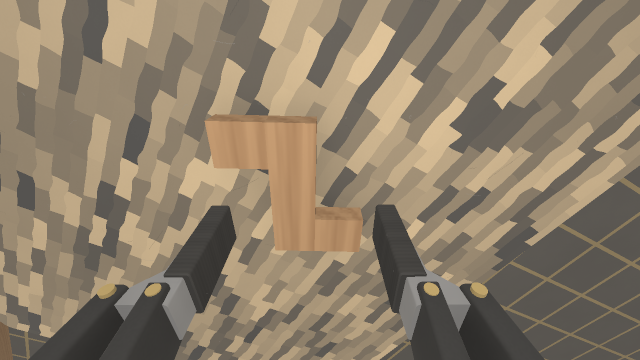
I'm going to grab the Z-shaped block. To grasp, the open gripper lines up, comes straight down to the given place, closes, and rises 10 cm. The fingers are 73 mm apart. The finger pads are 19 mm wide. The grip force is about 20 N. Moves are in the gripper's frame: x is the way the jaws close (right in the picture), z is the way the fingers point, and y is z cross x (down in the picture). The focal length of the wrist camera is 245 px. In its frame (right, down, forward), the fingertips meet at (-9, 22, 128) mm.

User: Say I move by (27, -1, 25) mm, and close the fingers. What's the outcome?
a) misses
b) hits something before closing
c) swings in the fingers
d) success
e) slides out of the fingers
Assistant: b

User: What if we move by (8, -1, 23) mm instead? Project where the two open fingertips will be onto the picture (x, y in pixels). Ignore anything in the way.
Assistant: (259, 197) and (380, 196)

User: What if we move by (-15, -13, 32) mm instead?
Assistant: (221, 173) and (341, 172)

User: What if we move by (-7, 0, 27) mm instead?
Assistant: (234, 195) and (353, 194)

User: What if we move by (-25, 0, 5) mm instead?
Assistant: (190, 217) and (325, 216)
